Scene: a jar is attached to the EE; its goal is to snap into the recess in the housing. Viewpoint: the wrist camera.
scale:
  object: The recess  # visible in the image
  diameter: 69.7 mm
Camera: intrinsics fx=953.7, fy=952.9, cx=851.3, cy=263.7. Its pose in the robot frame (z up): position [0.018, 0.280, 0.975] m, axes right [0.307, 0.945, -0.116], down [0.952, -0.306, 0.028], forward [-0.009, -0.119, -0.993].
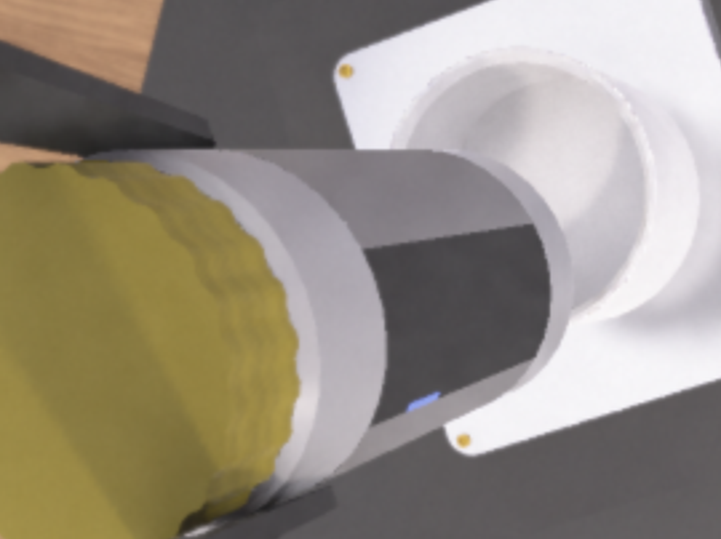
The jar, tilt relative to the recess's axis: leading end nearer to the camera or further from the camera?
nearer
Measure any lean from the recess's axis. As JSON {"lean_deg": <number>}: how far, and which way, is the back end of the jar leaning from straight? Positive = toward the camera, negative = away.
{"lean_deg": -4.0}
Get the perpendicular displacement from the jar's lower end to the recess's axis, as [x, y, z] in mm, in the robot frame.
[-20.5, 7.1, 0.0]
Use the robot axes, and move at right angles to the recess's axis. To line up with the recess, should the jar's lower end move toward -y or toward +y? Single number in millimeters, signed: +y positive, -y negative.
7.1
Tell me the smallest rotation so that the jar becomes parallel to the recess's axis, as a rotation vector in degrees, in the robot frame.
[-6, -4, 0]
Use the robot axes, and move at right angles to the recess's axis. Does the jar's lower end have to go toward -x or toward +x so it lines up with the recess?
-x
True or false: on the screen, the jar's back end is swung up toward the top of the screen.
False
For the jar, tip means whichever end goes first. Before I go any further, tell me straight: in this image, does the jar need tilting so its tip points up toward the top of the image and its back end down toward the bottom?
No
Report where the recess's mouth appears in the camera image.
(516, 191)
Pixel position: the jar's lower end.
(459, 277)
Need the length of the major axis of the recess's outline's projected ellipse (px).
261 px
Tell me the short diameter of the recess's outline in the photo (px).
246 px
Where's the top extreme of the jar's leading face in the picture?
(452, 157)
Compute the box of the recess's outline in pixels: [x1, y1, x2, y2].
[394, 60, 642, 320]
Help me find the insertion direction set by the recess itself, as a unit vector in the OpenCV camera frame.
[0.12, -0.03, 0.99]
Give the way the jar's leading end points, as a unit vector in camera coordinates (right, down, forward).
[0.19, -0.12, 0.98]
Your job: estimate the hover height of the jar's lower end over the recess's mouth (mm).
28.6 mm
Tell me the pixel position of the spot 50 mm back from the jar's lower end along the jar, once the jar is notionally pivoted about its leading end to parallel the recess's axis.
(318, 288)
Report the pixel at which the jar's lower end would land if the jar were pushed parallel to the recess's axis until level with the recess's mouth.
(515, 272)
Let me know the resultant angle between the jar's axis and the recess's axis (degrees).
6.7 degrees
